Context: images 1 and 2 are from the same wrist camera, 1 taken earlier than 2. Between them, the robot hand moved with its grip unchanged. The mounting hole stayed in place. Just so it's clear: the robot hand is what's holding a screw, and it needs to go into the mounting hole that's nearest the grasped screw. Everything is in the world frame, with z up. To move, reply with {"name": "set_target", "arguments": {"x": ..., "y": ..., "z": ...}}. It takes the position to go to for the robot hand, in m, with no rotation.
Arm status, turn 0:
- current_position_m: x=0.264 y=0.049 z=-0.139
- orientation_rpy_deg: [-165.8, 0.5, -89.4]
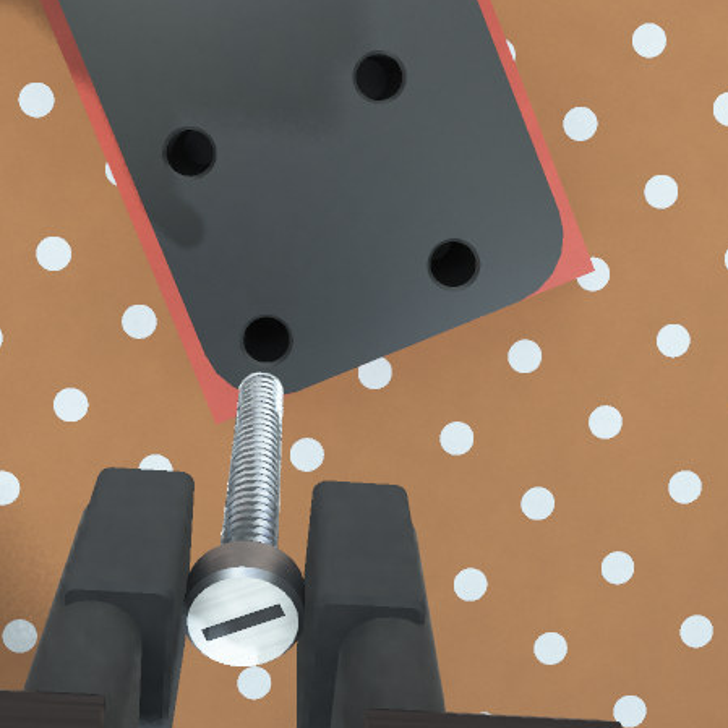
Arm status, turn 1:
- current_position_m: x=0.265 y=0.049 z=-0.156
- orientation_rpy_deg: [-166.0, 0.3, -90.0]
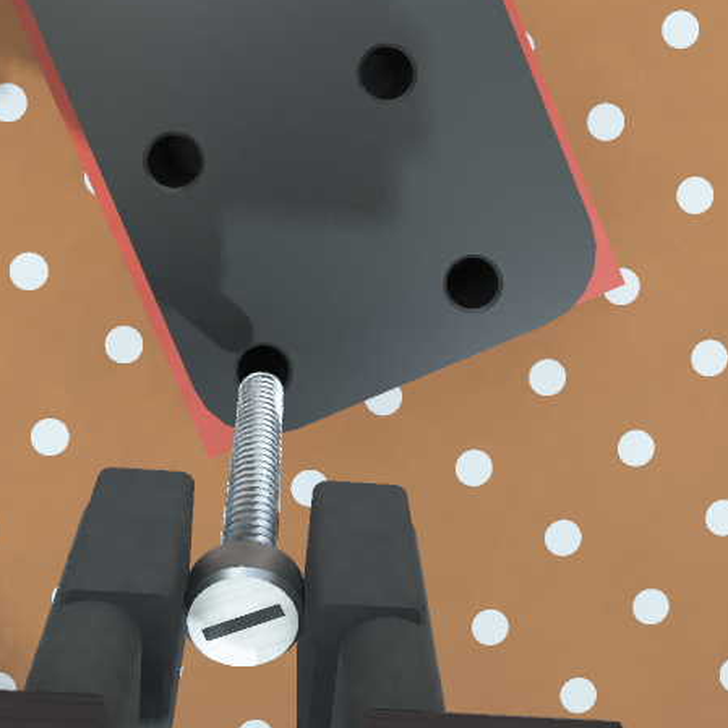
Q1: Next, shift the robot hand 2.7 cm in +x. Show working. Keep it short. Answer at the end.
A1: Now at x=0.265 y=0.049 z=-0.156
Move by x=0.027 y=0.000 z=0.000
x: 0.265 + 0.027 = 0.292
y: 0.049 + 0.000 = 0.049
z: -0.156 + 0.000 = -0.156
=> {"name": "set_target", "arguments": {"x": 0.292, "y": 0.049, "z": -0.156}}

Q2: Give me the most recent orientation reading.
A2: [-166.0, 0.3, -90.0]
